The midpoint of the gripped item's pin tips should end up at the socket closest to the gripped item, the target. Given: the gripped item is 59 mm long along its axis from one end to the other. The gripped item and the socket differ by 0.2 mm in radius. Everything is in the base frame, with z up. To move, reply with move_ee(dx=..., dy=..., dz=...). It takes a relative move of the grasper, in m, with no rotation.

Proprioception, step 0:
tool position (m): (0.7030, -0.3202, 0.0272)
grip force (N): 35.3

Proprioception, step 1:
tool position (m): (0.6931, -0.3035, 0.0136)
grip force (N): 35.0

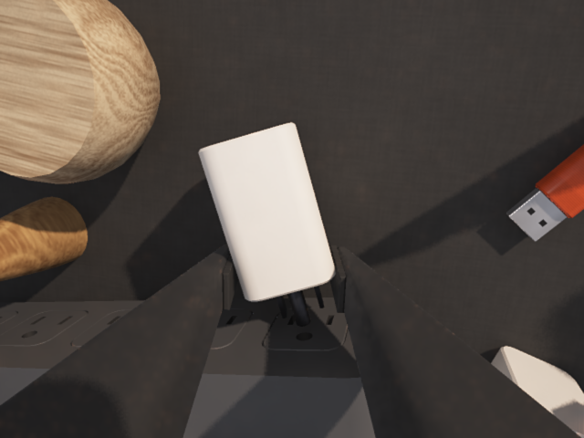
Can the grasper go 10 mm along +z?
move_ee(dx=0.0000, dy=0.0000, dz=0.0100)
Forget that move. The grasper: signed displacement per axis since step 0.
(-0.0099, 0.0167, -0.0136)
